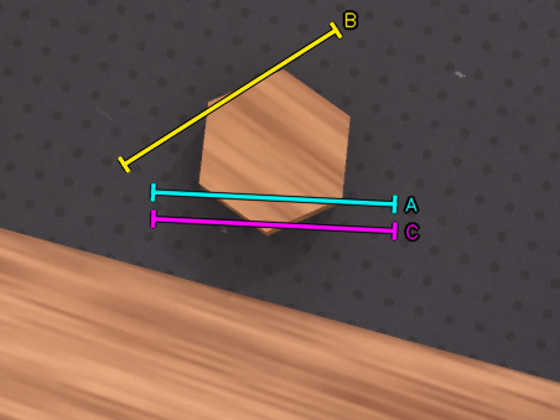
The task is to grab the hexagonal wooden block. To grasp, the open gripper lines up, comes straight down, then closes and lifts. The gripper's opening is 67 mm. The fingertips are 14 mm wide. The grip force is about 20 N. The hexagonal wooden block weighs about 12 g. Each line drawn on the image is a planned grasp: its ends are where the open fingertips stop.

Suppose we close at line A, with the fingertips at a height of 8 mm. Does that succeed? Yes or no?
Yes
